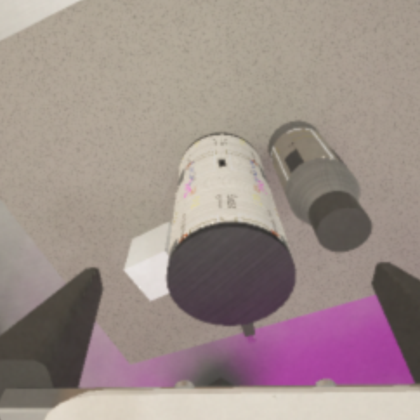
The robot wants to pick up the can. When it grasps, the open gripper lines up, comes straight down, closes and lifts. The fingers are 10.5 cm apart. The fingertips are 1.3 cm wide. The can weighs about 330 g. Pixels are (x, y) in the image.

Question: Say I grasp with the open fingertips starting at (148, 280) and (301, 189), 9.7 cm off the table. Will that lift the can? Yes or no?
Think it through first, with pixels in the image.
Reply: Way in: clear.
The fingers overlap it by 2.5 cm from their tips.
Width at the pads: 6.5 cm
Once gripped, the pads press on it head-on.
Weight: about 330 g
Center of mass: (224, 212), 0.9 cm horizontally from the middle of where it's gripped
The pads can hold that.
Answer: Yes
